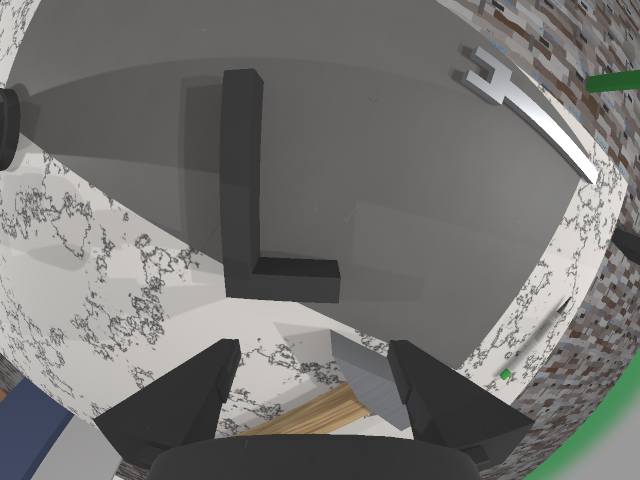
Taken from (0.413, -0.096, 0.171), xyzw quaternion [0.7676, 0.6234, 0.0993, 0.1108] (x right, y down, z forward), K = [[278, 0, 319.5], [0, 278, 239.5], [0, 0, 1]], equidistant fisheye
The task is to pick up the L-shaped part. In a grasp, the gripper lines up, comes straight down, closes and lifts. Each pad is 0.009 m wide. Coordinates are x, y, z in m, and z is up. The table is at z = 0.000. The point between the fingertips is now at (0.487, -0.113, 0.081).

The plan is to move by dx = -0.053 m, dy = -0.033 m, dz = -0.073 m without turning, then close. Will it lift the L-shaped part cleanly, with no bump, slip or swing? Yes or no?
Yes

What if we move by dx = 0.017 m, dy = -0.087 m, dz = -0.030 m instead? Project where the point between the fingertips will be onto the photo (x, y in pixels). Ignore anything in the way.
(181, 353)

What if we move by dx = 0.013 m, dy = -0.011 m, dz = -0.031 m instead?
(299, 334)

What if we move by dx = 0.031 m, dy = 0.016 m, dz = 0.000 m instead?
(360, 391)

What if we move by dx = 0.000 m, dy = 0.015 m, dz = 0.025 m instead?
(357, 389)

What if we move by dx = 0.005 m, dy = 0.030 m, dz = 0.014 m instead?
(393, 368)

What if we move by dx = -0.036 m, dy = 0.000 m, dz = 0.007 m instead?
(291, 281)

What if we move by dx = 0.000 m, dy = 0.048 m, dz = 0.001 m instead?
(429, 326)

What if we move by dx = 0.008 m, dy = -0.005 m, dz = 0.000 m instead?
(305, 364)
